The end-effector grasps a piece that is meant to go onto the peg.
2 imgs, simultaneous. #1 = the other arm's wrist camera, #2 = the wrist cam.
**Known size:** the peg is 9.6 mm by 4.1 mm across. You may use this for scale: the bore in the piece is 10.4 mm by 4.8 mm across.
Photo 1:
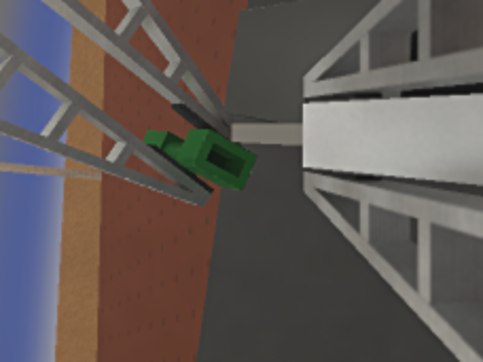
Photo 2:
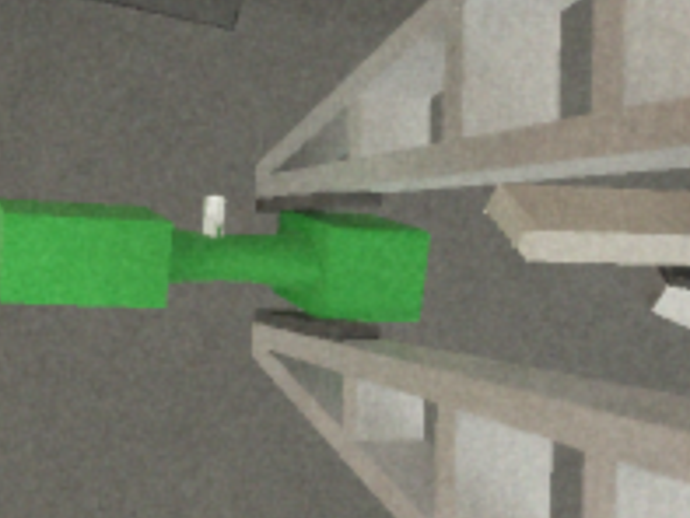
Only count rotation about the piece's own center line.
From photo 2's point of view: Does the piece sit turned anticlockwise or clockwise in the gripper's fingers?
Clockwise
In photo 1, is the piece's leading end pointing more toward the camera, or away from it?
Toward
